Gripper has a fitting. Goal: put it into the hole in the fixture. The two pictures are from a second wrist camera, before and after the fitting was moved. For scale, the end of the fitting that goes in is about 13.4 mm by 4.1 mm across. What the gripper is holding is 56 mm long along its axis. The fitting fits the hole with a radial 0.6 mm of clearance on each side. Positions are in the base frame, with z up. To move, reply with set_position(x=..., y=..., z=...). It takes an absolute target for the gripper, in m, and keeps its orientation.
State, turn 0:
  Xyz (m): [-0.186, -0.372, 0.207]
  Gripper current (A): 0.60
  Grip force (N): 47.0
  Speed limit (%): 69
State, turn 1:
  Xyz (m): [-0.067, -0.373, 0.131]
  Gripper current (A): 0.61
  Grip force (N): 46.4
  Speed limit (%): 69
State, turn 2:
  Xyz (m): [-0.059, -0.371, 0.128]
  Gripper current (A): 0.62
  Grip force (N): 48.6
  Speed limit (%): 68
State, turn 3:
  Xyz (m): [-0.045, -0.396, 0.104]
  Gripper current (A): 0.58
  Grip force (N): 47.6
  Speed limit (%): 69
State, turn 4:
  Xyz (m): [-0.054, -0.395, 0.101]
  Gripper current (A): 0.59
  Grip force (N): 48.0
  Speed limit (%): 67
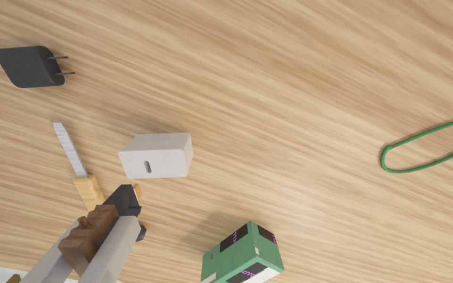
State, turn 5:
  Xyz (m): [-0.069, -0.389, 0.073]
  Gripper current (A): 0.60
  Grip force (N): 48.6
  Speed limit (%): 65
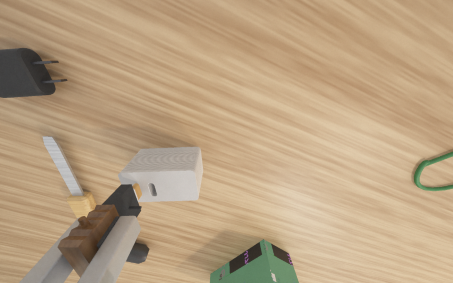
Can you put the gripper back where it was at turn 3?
set_position(x=-0.045, y=-0.396, z=0.104)

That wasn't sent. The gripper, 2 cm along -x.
set_position(x=-0.089, y=-0.389, z=0.073)
